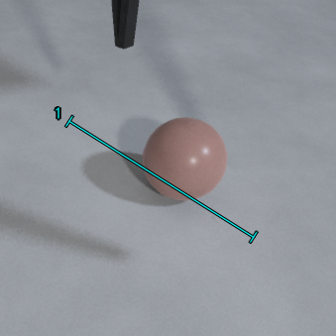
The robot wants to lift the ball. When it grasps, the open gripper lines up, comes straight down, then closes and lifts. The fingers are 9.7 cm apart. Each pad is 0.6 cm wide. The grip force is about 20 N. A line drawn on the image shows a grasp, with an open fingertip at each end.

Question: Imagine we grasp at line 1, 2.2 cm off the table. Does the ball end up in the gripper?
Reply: No
